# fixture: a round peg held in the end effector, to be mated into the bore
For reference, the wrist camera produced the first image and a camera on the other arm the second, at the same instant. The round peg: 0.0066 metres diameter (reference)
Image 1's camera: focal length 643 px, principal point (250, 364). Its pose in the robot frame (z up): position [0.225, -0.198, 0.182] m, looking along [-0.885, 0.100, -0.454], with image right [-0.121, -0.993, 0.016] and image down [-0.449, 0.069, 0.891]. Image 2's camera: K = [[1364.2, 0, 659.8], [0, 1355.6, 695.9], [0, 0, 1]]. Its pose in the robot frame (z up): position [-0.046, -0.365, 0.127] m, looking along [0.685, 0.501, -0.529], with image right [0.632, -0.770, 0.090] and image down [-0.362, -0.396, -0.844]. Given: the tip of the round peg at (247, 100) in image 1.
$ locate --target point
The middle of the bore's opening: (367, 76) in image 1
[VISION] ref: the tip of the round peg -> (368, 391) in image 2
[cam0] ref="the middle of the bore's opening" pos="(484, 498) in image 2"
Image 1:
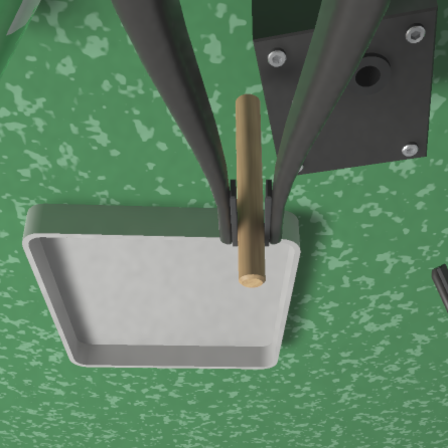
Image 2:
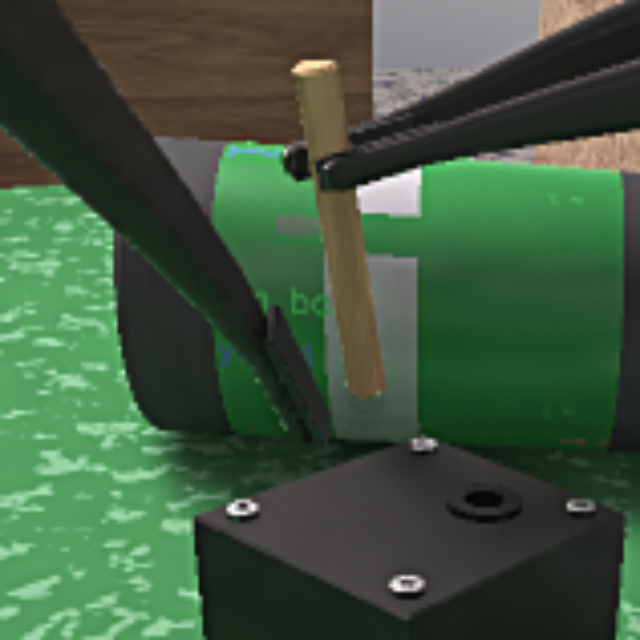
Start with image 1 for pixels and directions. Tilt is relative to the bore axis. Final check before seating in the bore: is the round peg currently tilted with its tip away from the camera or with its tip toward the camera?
It is tilted with its tip 9° toward the camera.

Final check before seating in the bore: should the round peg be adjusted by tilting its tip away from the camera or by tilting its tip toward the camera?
It should be adjusted by tilting its tip 9° away from the camera.

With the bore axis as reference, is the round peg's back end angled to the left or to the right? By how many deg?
1 degree left

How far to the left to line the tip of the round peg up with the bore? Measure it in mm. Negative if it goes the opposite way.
-32.5

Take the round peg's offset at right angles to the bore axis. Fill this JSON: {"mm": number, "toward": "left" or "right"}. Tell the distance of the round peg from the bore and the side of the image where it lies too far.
{"mm": 32.5, "toward": "left"}
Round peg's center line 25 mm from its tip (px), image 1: (249, 180)
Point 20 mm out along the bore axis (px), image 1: (375, 129)
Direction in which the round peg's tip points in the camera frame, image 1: [-0.02, -0.95, 0.31]
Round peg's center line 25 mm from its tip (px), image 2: (345, 251)
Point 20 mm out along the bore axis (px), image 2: (487, 382)
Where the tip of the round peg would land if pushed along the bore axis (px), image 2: (369, 435)
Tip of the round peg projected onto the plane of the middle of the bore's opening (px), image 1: (247, 79)
